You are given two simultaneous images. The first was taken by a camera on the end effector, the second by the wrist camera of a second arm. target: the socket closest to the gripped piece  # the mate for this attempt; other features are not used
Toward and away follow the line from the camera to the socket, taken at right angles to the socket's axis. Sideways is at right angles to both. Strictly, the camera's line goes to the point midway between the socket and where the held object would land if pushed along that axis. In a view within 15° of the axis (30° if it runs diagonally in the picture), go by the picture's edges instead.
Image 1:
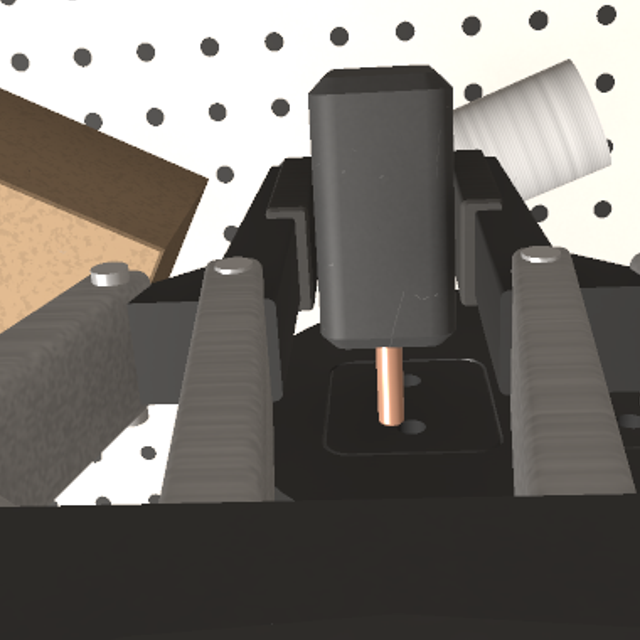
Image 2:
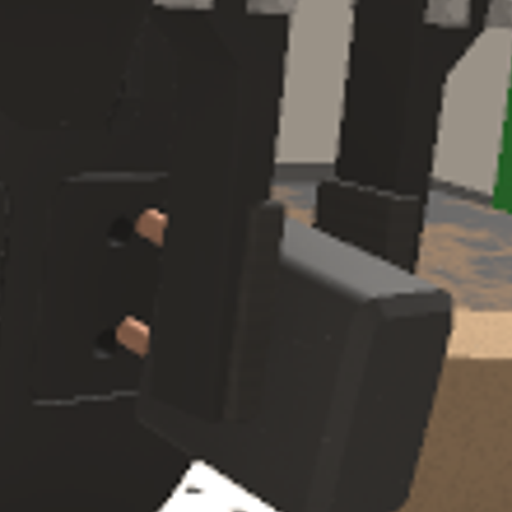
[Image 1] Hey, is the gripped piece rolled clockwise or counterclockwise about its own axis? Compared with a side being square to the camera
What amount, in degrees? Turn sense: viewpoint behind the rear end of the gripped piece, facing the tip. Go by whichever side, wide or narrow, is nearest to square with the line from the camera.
0°
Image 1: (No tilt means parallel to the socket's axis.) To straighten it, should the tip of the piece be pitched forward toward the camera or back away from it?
The tip should be pitched back away from the camera.
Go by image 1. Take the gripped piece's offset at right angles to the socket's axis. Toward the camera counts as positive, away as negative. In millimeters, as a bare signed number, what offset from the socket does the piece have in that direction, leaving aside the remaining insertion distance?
2.2
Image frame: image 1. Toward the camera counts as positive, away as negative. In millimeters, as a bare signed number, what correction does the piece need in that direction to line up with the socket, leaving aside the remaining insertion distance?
-2.2
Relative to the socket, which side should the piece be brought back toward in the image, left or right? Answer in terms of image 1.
Right
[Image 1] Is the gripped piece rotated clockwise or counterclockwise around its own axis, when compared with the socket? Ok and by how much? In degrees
0°
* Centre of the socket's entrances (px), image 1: [409, 402]
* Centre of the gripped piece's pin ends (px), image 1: [391, 402]
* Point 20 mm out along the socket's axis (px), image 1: [406, 300]
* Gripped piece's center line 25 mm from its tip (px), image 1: [386, 268]
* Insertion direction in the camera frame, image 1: [0.06, 0.93, 0.37]
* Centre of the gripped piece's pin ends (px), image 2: [135, 276]
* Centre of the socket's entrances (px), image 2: [113, 288]
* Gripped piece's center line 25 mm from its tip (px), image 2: [235, 332]
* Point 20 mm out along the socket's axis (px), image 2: [193, 321]
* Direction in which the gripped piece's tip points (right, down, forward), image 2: [-0.56, -0.27, 0.78]
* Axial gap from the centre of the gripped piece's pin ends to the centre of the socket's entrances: 1.2 mm
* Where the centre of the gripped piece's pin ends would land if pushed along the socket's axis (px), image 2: [130, 274]
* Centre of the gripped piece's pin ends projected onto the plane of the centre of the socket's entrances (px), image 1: [391, 408]
